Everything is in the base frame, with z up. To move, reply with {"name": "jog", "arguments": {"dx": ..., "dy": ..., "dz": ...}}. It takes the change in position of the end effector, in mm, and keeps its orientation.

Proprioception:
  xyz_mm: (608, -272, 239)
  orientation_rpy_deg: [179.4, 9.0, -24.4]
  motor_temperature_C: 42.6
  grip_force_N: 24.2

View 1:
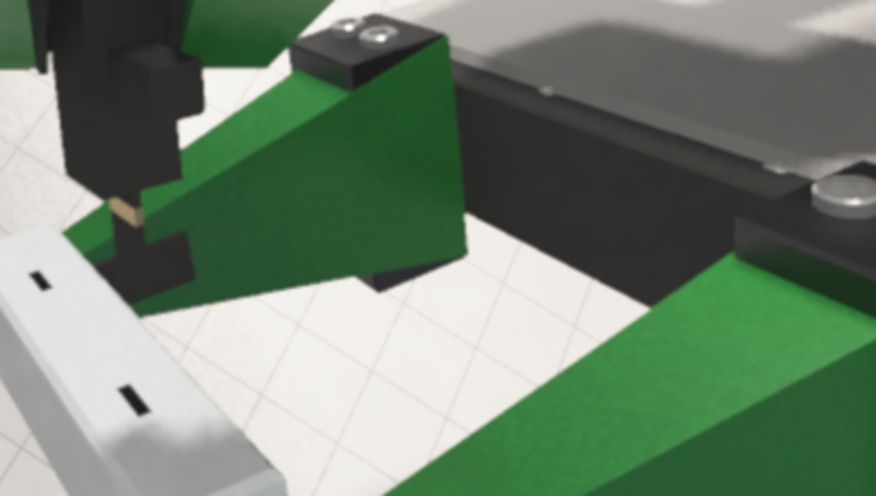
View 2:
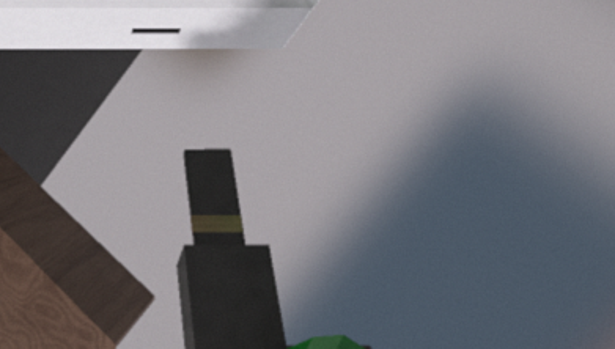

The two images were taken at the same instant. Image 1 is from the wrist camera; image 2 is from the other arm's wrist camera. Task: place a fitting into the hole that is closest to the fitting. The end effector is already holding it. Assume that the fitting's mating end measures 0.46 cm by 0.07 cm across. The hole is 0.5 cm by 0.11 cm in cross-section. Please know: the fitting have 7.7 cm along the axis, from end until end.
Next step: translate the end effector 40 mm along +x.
{"name": "jog", "arguments": {"dx": 40, "dy": 0, "dz": 0}}
